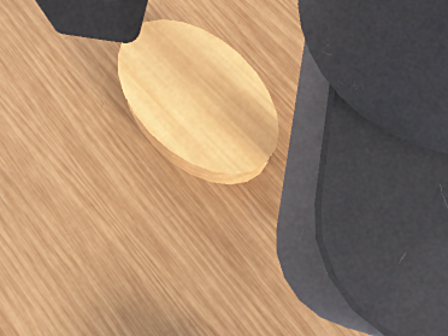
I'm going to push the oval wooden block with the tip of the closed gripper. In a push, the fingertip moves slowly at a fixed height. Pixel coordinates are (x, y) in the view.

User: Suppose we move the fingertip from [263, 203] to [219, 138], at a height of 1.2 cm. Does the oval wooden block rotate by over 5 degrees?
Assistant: No
